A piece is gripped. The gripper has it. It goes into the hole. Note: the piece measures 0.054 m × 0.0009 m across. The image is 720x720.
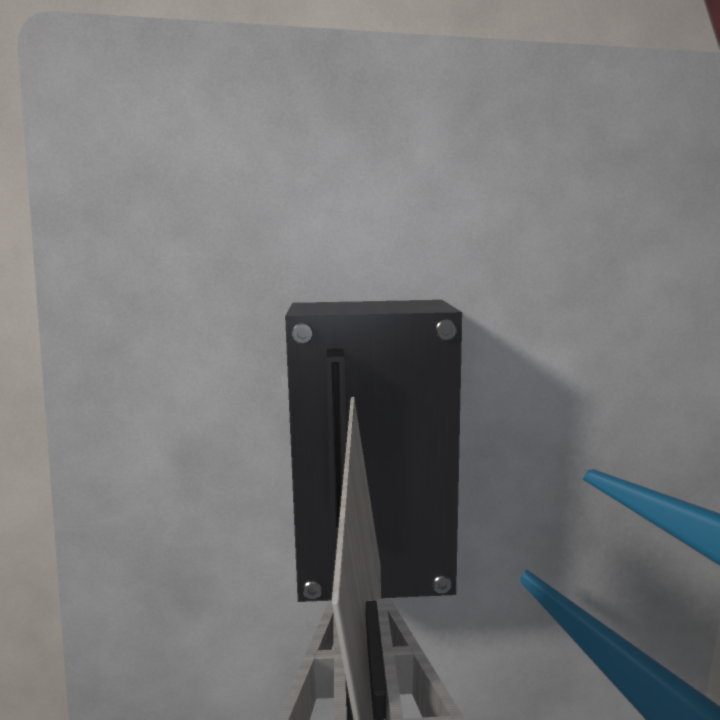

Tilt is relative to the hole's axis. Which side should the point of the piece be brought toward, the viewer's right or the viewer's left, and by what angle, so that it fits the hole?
The viewer's left, 4°

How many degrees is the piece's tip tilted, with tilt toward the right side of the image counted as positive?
4°

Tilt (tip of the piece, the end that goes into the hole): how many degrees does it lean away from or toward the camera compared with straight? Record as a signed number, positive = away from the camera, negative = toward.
-4°

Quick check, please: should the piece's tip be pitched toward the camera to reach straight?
No

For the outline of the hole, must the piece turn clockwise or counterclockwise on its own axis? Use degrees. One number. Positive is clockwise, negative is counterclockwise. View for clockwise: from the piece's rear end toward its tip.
7

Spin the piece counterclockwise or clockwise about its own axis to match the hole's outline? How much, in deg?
7° clockwise

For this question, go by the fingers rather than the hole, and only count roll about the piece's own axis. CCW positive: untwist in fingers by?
-8°

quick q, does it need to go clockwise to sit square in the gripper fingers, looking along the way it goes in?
yes

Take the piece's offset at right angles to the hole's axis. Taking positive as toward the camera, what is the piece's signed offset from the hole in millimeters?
-5.5 mm

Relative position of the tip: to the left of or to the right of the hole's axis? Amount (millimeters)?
7.7 mm right
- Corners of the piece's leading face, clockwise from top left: (351, 401), (354, 401), (379, 559), (376, 559)
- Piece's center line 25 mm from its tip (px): (365, 531)
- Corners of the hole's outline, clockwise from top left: (333, 366), (337, 366), (341, 525), (337, 525)
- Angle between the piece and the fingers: 5°
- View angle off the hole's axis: 21°
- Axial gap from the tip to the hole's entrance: 16.6 mm
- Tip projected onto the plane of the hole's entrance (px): (363, 462)
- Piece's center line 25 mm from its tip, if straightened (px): (372, 525)
